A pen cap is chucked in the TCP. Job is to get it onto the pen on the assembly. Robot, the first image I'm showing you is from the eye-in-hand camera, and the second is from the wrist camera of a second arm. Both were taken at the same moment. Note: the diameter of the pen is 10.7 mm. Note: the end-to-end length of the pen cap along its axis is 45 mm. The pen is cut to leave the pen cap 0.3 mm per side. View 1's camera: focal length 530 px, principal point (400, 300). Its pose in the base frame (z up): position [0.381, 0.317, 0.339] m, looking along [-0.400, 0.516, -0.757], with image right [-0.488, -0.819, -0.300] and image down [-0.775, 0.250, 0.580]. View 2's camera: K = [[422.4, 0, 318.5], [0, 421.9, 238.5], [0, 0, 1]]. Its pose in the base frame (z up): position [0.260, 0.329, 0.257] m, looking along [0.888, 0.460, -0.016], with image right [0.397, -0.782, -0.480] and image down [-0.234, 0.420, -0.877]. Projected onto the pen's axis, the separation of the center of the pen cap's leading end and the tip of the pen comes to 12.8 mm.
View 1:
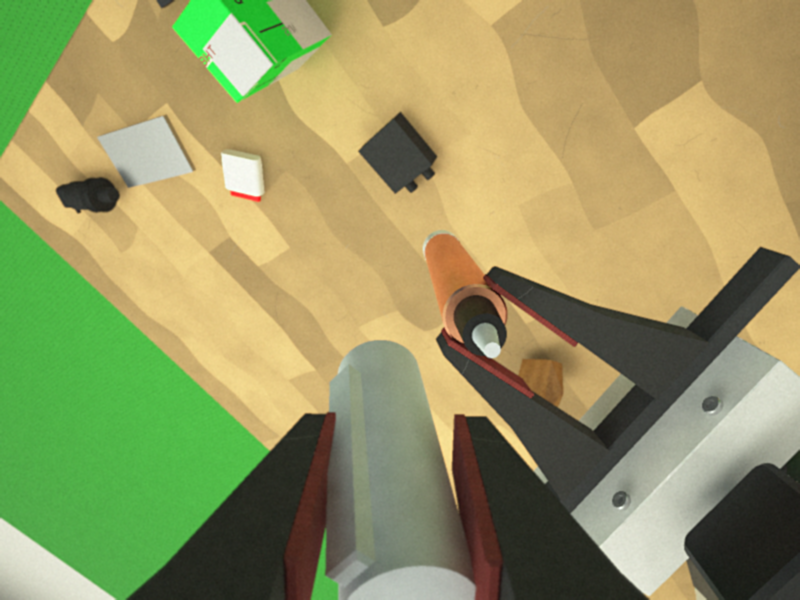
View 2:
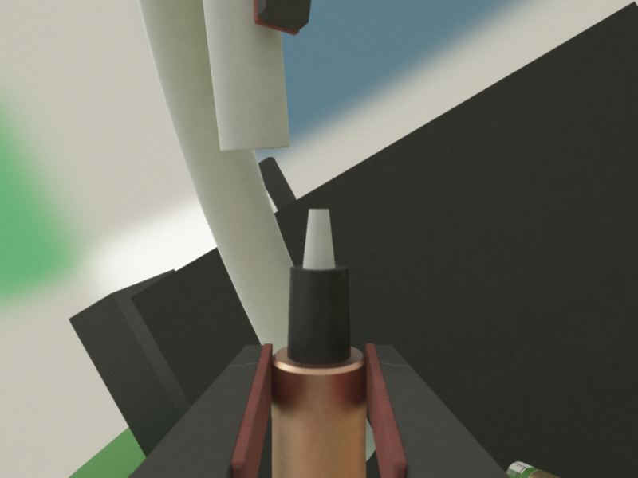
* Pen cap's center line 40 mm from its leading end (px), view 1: (406, 576)

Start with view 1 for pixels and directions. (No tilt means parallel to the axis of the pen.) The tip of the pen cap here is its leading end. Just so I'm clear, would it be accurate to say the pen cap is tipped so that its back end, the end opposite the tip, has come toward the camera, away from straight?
No

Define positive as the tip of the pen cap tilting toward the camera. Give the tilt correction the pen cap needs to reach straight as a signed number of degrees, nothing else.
-11

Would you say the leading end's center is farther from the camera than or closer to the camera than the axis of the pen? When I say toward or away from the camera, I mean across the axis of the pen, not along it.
Closer

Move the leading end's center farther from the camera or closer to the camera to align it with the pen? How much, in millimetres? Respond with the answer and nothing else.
Farther, 4 mm
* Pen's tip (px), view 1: (492, 350)
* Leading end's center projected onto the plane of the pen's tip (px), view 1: (381, 350)
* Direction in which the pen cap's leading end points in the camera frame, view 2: [0.07, 0.97, 0.22]

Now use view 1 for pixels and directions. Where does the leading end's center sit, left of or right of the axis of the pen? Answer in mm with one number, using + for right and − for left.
-21

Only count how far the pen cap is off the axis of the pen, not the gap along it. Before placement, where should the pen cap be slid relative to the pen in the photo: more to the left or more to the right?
It should be slid more to the right.
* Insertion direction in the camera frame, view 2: [0.00, 1.00, 0.04]
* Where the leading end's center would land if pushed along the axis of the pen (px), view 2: (256, 211)
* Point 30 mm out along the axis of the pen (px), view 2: (319, 23)
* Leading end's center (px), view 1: (378, 375)
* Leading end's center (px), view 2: (255, 149)
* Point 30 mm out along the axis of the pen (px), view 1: (527, 421)
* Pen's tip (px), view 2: (319, 209)
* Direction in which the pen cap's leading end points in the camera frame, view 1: [-0.11, -0.40, 0.91]

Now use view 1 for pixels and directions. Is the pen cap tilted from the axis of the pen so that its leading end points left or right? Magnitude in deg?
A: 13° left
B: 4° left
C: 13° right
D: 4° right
B

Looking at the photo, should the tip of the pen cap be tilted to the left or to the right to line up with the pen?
To the right.
